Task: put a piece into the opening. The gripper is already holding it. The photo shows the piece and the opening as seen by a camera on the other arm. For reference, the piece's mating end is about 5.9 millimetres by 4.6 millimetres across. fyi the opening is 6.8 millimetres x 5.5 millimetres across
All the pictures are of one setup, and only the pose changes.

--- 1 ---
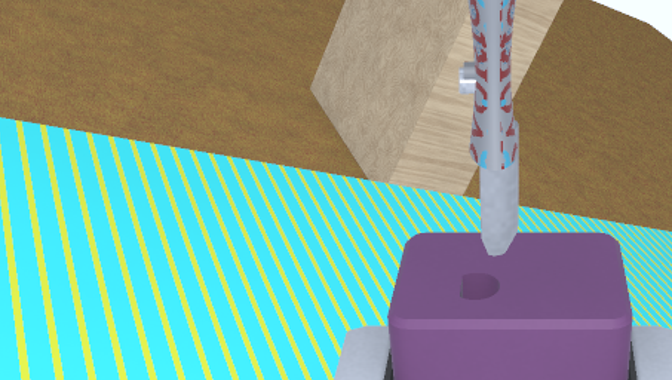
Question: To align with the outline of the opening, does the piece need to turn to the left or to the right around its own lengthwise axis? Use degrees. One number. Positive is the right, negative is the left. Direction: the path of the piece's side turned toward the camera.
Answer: -4
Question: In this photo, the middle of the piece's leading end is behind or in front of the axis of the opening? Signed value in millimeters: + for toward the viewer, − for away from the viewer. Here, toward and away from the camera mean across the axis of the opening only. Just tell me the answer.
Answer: 6.4
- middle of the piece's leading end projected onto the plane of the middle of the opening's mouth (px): [496, 312]

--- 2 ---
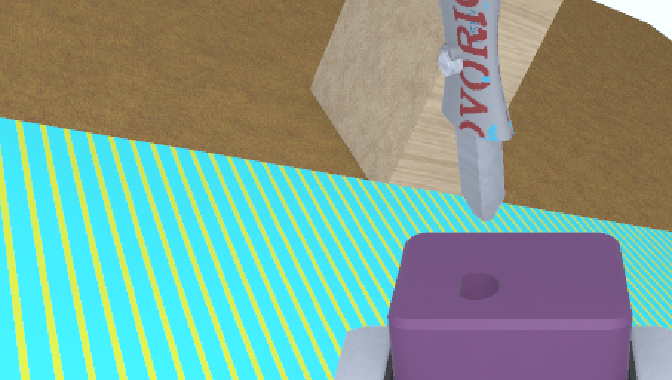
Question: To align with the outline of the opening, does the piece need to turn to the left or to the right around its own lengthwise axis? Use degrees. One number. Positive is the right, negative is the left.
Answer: -36
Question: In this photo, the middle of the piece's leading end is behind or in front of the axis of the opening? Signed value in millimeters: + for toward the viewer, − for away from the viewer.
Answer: 0.9
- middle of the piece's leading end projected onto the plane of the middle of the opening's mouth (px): [485, 289]

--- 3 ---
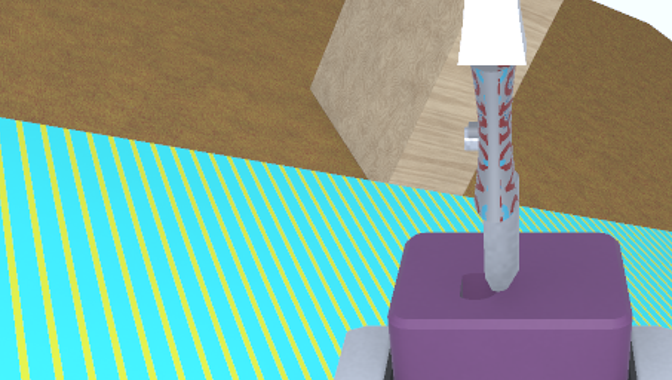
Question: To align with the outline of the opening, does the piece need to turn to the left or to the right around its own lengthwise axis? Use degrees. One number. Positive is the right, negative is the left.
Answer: 0
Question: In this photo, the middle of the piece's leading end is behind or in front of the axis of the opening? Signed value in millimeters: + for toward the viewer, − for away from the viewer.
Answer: 0.3
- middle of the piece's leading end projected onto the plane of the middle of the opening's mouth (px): [498, 286]

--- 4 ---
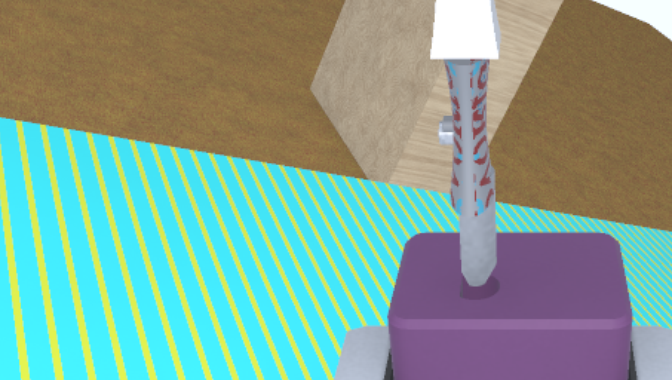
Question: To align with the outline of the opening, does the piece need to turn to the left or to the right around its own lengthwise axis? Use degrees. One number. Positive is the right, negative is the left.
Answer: 0
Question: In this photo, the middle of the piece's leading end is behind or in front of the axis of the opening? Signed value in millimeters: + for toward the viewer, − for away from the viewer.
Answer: 0.0
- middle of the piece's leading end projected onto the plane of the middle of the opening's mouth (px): [475, 286]

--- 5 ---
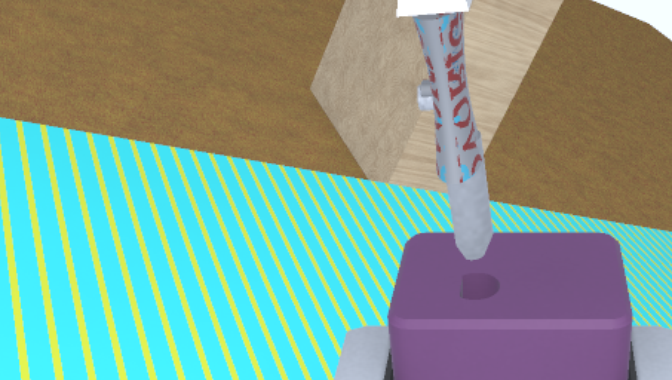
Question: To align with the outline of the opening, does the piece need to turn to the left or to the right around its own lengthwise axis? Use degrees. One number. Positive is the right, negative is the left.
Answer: 2
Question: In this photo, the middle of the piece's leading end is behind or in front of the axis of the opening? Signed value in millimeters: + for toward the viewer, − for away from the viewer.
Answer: 2.7
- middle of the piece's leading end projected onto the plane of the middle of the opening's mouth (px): [475, 297]
